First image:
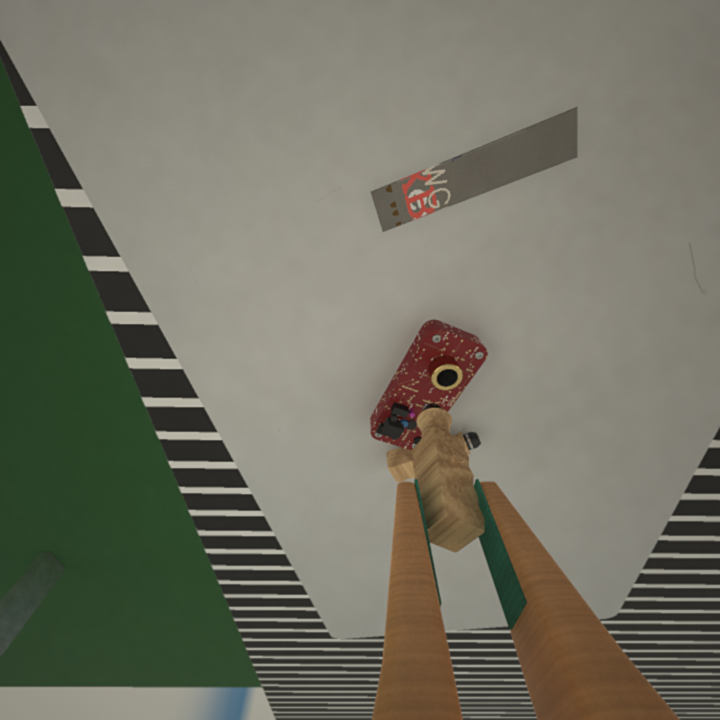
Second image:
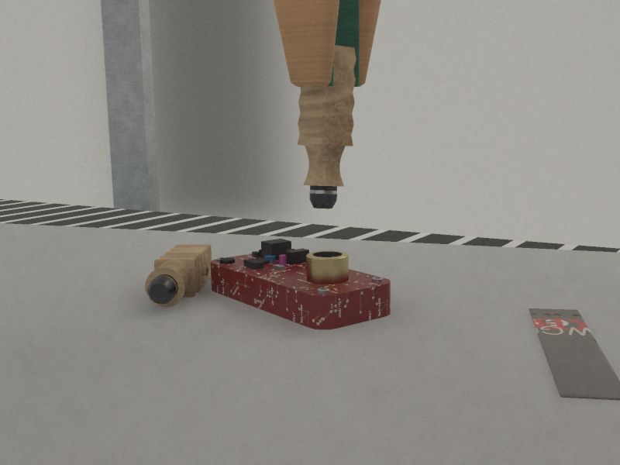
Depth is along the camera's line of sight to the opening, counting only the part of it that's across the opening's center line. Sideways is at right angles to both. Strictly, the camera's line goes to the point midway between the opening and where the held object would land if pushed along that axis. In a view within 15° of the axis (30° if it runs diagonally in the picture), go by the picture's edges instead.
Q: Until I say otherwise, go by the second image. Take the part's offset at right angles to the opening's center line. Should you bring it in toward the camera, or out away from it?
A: In toward the camera
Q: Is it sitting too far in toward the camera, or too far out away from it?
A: Too far out away from it
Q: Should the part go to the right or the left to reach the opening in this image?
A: The right
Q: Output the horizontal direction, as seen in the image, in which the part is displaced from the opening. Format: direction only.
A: left
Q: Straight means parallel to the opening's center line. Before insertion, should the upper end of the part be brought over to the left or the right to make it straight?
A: left
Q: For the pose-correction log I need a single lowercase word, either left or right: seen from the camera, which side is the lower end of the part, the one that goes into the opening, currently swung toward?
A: left
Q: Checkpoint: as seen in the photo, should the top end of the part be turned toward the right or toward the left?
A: left
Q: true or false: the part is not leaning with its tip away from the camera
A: true
